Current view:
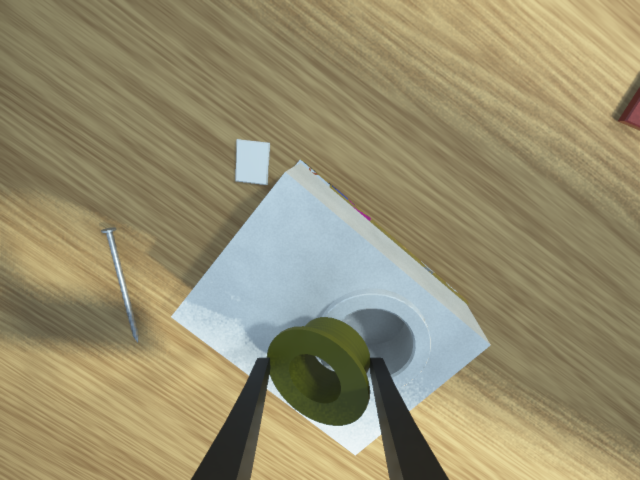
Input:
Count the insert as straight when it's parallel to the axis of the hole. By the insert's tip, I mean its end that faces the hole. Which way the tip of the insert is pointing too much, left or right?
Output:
It points too much to the right.
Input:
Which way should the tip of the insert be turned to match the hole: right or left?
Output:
Left
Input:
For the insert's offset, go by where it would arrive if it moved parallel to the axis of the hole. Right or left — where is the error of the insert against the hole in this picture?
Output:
Left
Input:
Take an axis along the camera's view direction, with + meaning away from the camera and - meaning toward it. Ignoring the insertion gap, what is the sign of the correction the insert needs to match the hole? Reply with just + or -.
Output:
+
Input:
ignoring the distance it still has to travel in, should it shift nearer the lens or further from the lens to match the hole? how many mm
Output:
further from the lens, 1.4 mm
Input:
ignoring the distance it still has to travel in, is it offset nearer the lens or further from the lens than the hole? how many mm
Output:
nearer the lens, 1.4 mm
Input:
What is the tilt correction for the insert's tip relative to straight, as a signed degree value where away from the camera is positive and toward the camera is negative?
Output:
+5°
